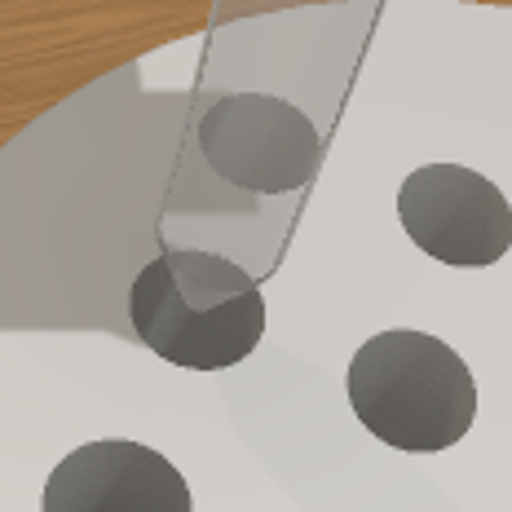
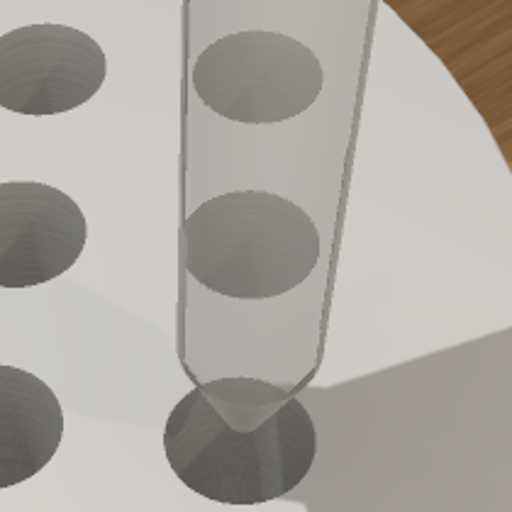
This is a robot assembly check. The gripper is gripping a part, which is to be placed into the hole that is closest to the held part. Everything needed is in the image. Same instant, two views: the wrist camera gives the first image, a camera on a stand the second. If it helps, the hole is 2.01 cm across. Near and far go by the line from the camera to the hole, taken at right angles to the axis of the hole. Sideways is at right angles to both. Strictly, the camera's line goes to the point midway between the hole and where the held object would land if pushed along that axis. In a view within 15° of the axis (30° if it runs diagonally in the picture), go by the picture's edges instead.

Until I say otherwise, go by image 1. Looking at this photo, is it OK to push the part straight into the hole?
Yes. It's lined up and straight, so slide it straight in.
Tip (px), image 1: (199,297)
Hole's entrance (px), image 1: (198,308)
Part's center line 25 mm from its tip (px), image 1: (235,194)
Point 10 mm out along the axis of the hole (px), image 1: (211,271)
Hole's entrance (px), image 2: (239,439)
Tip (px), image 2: (243,418)
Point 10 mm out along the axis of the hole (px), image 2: (243,396)
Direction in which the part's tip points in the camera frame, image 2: [0.03, 0.51, 0.86]
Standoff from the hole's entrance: 3.9 mm
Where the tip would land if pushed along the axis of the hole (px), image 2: (242,434)
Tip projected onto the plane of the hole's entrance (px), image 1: (194,311)
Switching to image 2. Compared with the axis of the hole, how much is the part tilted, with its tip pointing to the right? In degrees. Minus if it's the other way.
0
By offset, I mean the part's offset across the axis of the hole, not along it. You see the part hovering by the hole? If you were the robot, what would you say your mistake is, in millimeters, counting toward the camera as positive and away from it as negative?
-0.7 mm
